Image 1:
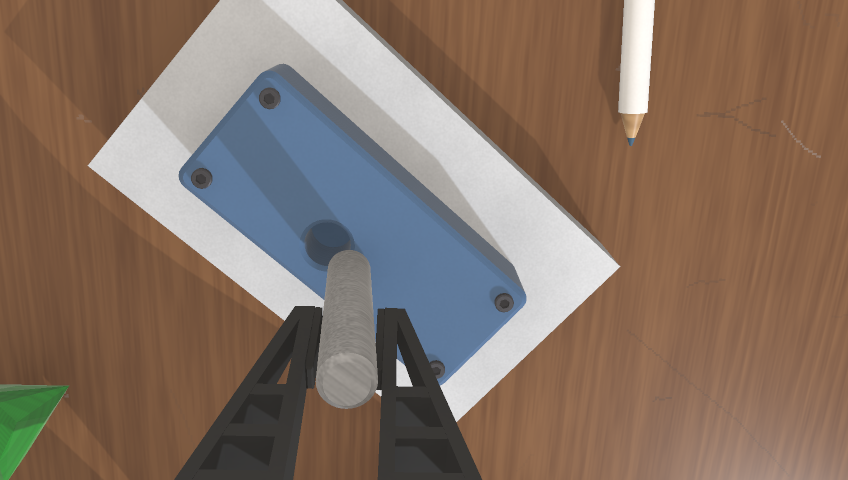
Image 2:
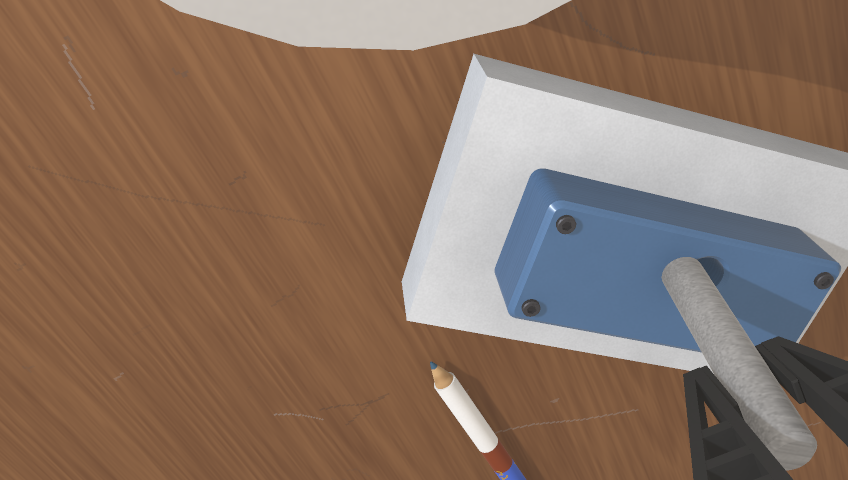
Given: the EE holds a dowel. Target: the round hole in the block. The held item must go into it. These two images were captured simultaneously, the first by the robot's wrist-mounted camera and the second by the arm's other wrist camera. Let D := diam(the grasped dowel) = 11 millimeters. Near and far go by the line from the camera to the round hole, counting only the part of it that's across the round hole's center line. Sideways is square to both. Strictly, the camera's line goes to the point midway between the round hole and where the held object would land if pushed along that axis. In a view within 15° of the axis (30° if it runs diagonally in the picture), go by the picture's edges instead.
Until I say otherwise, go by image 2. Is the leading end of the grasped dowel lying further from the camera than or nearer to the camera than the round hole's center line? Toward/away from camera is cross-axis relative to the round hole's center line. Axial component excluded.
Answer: nearer
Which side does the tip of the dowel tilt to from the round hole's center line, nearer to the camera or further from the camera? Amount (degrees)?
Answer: nearer, 1 degree
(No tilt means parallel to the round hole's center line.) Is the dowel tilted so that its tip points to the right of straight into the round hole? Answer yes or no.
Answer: yes
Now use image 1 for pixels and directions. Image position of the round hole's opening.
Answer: (327, 245)
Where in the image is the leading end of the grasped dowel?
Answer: (349, 268)
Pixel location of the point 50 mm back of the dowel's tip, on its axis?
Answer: (347, 350)
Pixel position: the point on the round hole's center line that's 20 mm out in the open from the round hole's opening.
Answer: (318, 273)
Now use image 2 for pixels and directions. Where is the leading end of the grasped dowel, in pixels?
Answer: (680, 270)
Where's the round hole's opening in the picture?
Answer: (704, 278)
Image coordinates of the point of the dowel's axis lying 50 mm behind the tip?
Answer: (761, 405)
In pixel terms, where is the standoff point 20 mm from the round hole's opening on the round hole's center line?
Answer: (738, 320)
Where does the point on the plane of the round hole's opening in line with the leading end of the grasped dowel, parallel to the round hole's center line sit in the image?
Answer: (679, 270)
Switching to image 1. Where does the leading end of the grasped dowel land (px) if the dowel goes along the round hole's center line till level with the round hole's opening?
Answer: (349, 268)
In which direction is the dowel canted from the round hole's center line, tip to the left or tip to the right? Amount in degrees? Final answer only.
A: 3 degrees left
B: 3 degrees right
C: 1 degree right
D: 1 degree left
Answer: A
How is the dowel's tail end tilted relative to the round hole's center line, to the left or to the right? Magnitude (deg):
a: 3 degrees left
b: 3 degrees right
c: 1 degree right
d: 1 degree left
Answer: b
